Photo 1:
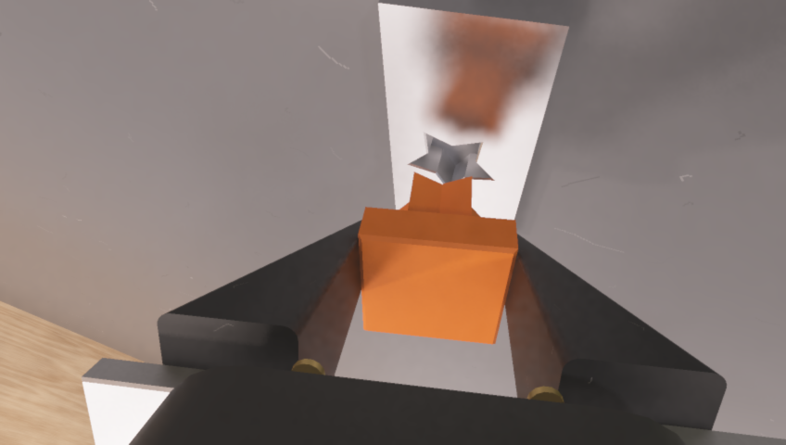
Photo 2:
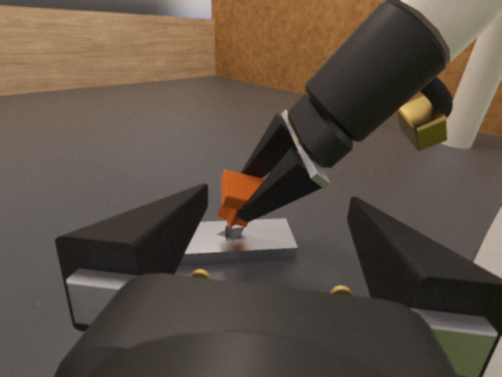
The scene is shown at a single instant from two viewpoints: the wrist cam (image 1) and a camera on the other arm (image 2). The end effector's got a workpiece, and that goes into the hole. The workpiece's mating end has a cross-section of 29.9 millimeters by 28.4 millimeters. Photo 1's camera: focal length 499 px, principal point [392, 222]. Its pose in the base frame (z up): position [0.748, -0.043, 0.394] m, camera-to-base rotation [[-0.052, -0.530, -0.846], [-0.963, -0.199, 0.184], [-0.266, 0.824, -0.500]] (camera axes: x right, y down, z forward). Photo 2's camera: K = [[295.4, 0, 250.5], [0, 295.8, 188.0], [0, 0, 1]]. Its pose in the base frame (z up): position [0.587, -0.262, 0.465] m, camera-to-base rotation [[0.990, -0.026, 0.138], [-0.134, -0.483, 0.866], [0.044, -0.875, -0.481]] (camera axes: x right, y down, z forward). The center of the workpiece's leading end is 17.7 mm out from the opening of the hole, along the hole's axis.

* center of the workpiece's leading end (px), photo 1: [440, 203]
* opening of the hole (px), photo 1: [451, 163]
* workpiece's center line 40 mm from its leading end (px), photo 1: [432, 294]
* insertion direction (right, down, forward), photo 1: [0.27, -0.82, 0.50]
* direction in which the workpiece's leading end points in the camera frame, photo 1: [0.13, -0.66, 0.74]
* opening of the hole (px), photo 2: [232, 233]
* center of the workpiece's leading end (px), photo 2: [232, 218]
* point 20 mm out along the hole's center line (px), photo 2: [232, 216]
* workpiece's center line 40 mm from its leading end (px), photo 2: [246, 186]
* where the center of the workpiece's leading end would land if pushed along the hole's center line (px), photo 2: [232, 233]
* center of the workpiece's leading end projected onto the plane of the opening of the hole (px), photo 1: [451, 163]
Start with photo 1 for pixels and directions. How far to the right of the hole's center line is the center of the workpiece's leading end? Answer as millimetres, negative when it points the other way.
0
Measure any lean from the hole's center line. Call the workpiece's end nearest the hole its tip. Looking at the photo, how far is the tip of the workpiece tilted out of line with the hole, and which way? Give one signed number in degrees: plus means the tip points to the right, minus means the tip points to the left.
-6°
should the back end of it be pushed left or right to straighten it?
left
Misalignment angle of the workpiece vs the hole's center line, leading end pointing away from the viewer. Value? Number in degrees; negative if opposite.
18
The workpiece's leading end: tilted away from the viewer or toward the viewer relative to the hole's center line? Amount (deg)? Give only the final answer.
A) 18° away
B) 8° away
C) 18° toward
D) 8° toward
A
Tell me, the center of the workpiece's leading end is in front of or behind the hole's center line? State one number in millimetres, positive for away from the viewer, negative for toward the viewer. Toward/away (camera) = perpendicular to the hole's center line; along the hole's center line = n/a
0
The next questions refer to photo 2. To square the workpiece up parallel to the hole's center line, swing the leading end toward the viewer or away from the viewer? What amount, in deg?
toward, 7°
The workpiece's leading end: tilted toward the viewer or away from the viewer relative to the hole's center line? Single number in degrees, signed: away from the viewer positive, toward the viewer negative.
7
